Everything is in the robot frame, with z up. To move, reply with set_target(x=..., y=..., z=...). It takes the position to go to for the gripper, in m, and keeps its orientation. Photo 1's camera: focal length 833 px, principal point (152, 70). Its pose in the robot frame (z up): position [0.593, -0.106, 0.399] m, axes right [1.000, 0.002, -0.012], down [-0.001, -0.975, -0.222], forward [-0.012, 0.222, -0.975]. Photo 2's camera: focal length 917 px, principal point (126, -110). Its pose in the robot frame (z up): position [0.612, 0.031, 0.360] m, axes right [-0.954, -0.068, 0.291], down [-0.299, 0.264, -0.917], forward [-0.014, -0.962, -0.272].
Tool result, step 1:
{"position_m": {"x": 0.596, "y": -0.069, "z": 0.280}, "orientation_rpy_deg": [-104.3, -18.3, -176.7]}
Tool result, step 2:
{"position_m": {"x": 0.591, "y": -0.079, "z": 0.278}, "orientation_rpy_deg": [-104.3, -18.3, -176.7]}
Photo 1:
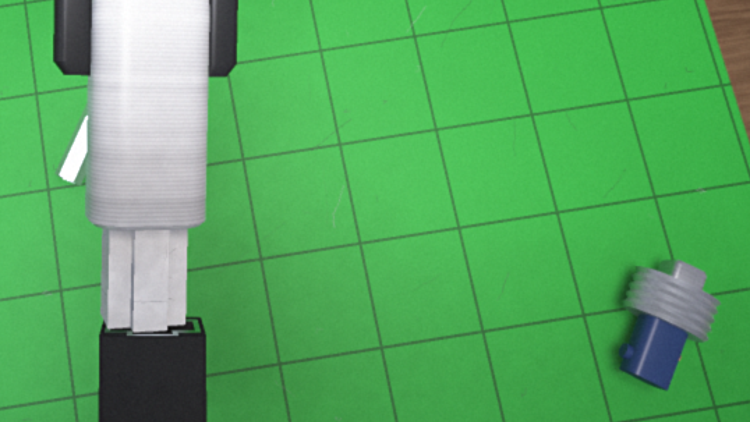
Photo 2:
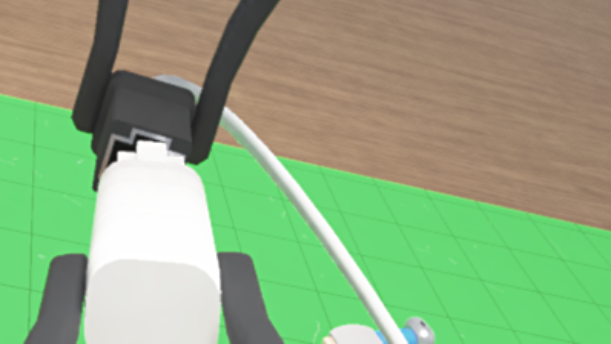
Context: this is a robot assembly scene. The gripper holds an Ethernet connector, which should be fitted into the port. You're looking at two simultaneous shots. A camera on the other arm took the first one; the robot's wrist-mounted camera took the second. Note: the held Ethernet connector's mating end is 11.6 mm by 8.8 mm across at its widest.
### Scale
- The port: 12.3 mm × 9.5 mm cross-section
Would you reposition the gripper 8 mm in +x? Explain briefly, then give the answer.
Now at {"x": 0.591, "y": -0.079, "z": 0.278}
Move by {"x": 0.008, "y": 0.000, "z": 0.000}
x: 0.591 + 0.008 = 0.599
y: -0.079 + 0.000 = -0.079
z: 0.278 + 0.000 = 0.278
=> set_target(x=0.599, y=-0.079, z=0.278)
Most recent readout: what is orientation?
[-104.3, -18.3, -176.7]
